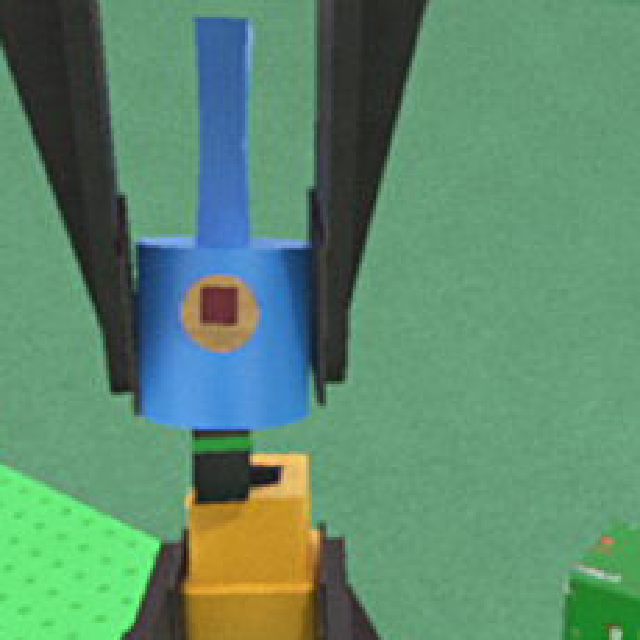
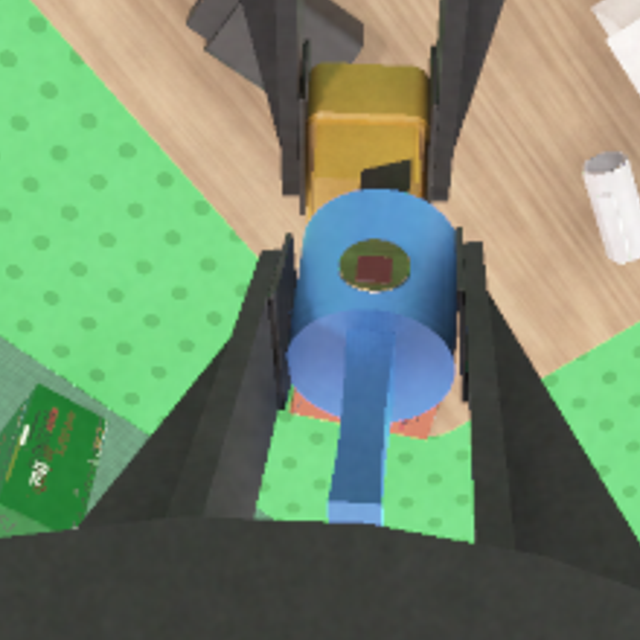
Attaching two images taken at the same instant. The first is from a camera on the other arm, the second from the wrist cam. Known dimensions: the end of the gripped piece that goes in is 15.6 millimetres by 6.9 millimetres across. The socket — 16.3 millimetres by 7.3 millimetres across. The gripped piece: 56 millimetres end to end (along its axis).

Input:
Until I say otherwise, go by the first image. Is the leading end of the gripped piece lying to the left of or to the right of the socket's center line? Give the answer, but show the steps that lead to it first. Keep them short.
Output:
Tip at (224, 491), socket at (250, 475)
Gap along the axis ≈ 0.3 mm
Pushed straight in, it lands at (224, 493)
Its miss has a component of 27.1 px to the left
Scale that way ≈ 7.59 px/mm
Offset = 27.1 / 7.59 = 3.6 mm
Final answer: Left
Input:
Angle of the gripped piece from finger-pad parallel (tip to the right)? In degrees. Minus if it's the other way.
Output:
-3
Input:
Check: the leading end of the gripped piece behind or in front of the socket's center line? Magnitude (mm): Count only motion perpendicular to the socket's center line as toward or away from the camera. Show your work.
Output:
The first image: tip at (224, 491), socket at (250, 475)
The second image: tip at (386, 195), socket at (364, 239)
Let g be the gap along the axis, d the offset away from the first image's camera, and s the offset to the right in the first image
s ≈ -3.6 mm
In the first image it looks -1.8 mm out along the axis: 0.97 g + 0.23 d = -1.8
In the second image it looks -6.3 mm out along the axis: 0.72 g + 0.69 d + 0.05 s = -6.3
Solving: g = 0.3 mm, d = -9.2 mm
Final answer: 9.2 mm in front
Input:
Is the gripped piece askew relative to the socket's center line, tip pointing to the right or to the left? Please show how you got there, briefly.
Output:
Tip at (224, 491)
50 mm back along its center line: (224, 77)
If it were straight, that would be at (200, 77)
The difference has a component of 23.6 px to the right
At about 8.56 px/mm, that's 23.6 / 8.56 = 2.8 mm
Its rear end leans asin(2.8 / 50) = 3° that way, so its tip points to the left
Final answer: Left
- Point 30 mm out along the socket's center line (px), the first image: (238, 248)
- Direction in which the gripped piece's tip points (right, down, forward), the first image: [-0.03, 0.96, 0.29]
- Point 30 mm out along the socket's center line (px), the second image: (360, 404)
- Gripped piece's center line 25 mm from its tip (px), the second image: (373, 331)
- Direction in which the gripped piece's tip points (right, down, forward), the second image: [0.03, -0.75, 0.66]
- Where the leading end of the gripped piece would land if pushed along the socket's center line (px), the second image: (386, 194)
